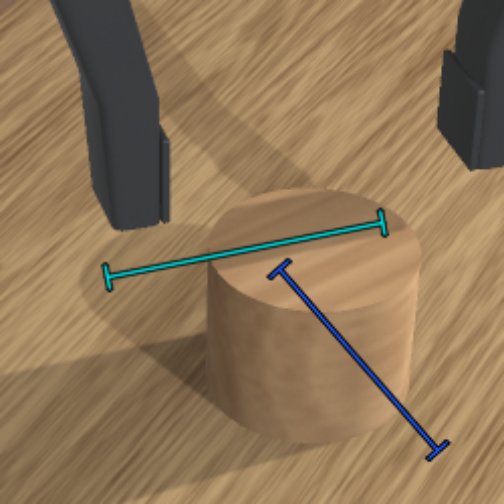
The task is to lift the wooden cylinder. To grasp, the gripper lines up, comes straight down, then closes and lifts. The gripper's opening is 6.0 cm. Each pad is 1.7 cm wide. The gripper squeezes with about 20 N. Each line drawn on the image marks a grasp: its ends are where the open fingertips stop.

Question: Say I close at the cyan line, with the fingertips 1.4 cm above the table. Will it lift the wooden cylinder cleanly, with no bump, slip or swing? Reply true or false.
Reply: false
